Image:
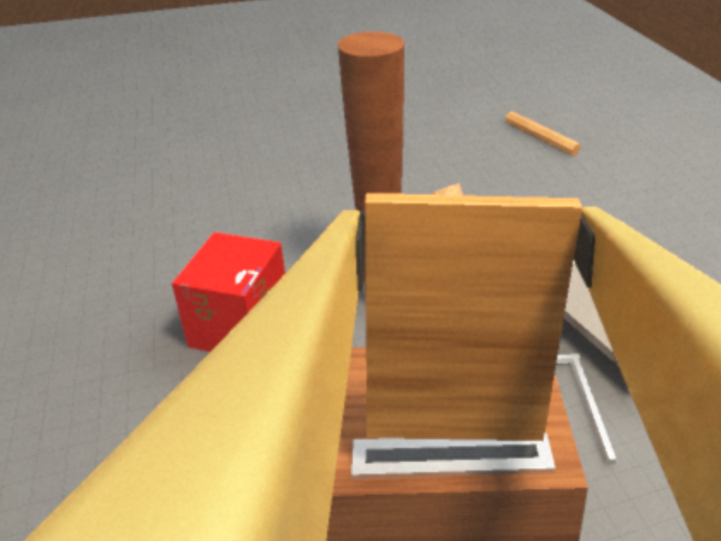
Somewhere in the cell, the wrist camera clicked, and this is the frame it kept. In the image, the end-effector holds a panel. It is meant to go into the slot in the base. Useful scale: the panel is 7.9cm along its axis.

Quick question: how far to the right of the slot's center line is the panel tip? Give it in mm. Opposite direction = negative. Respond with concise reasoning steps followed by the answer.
Tip at (454, 434), slot at (451, 453)
Gap along the axis ≈ 10.7 mm
Pushed straight in, it lands at (454, 459)
Its miss has a component of 2.4 px to the right
Scale that way ≈ 3.29 px/mm
Offset = 2.4 / 3.29 = 0.7 mm
Answer: 0.7

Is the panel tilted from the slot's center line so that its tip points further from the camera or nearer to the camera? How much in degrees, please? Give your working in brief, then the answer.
If it were straight, the panel would be seen about 42° from end-on
It's seen about 43° from end-on
Its back end leans 43 - 42 = 1° further from the camera, so its tip points nearer to the camera
Answer: nearer, 1°

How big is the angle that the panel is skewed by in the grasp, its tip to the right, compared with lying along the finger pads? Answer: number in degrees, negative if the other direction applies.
-2

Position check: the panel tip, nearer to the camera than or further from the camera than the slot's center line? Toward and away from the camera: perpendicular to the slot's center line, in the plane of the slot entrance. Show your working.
Tip at (454, 434), slot at (451, 453)
Gap along the axis ≈ 10.7 mm
Pushed straight in, it lands at (454, 459)
Its miss has a component of 6.0 px nearer to the camera
Scale that way ≈ 2.69 px/mm
Offset = 6.0 / 2.69 = 2.2 mm
Answer: nearer

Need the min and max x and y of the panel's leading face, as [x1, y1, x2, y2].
[366, 427, 543, 442]

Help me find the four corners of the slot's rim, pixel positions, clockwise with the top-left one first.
(365, 449), (536, 443), (539, 457), (365, 463)

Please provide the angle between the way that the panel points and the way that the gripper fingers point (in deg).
82°

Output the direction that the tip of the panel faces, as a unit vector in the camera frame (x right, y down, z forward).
[-0.03, 0.88, 0.48]
